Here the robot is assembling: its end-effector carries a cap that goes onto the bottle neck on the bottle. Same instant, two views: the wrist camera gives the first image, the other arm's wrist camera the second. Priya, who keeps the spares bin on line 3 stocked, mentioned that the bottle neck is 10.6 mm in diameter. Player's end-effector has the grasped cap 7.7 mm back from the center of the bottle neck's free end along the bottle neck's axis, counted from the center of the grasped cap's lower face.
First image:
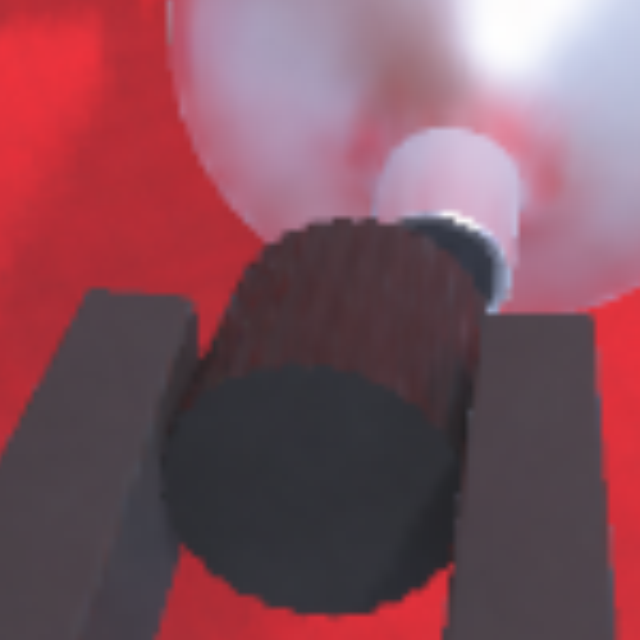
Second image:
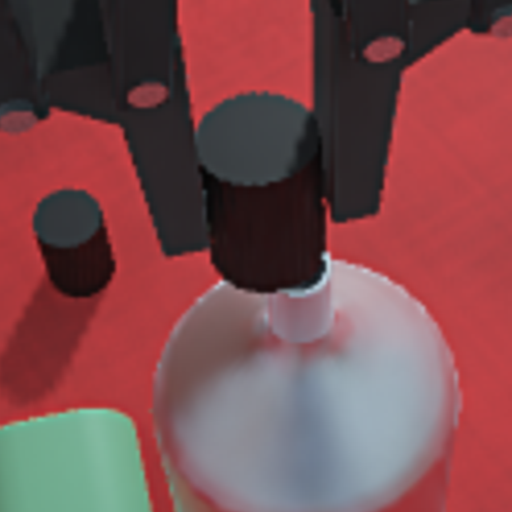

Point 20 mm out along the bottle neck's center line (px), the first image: (408, 423)
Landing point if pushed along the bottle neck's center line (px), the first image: (372, 279)
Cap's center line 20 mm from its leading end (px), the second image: (258, 156)
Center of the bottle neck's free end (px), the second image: (297, 266)
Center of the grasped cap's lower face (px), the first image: (360, 332)
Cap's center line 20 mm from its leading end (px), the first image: (322, 463)
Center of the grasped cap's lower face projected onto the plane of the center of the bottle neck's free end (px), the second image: (270, 274)
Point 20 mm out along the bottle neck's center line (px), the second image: (293, 191)
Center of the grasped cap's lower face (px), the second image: (268, 246)
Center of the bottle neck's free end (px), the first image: (434, 277)
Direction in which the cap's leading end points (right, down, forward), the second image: [0.05, 0.62, 0.78]
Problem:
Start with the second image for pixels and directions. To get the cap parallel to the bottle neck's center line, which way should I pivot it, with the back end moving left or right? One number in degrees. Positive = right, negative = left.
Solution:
1
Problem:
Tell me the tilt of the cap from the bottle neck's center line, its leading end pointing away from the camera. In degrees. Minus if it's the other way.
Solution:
-6
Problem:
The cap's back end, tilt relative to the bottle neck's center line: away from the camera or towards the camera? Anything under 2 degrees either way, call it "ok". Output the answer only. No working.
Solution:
Away
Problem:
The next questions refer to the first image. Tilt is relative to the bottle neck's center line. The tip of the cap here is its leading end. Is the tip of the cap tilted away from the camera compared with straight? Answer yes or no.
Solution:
yes
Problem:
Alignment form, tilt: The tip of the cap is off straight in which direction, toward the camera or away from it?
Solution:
The tip is off straight by 6° away from the camera.
